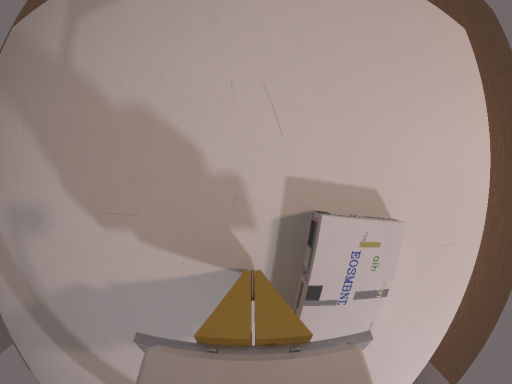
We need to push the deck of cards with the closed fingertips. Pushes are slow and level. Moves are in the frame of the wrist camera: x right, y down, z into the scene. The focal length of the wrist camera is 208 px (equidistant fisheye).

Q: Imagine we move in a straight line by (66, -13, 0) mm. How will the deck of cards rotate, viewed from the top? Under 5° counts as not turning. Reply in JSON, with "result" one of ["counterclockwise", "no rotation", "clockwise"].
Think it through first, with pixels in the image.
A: The push goes from (252, 273) to (350, 250).
In the image, it goes mostly right.
The center of mass is at (348, 281). Projected to the push's height, it's at (345, 278).
The push's line passes above the center of mass.
Pushing right, above the center of mass, turns it clockwise.
Answer: {"result": "clockwise"}
